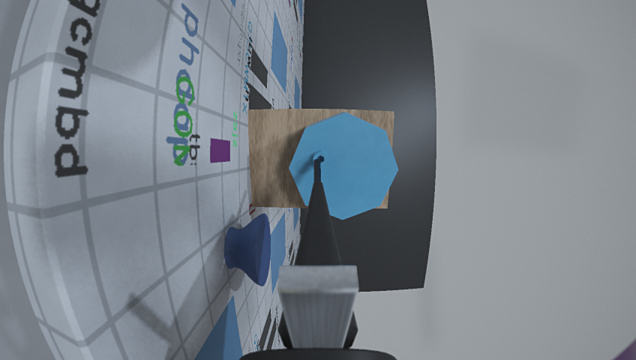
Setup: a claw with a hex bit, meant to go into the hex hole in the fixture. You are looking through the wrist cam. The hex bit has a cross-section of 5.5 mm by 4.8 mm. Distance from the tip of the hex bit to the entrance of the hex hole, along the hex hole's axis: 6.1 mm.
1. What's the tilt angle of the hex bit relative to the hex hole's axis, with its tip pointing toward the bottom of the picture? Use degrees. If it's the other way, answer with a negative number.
-22
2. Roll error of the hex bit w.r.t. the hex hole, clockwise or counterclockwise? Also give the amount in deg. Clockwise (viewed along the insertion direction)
Hard to tell from this view: probably between 17 degrees clockwise and 16 degrees counterclockwise. A closer look or another angle would help.
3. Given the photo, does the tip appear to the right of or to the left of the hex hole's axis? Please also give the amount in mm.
left, 2.4 mm
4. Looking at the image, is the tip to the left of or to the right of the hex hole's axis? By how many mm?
left, 2.4 mm
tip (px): (317, 161)
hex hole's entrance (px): (320, 159)
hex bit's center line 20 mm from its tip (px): (317, 177)
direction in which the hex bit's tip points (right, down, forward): [0.00, -0.61, 0.79]
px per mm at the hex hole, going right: 1.3
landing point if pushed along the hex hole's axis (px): (317, 159)
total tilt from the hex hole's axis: 22 degrees
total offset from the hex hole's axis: 2.4 mm
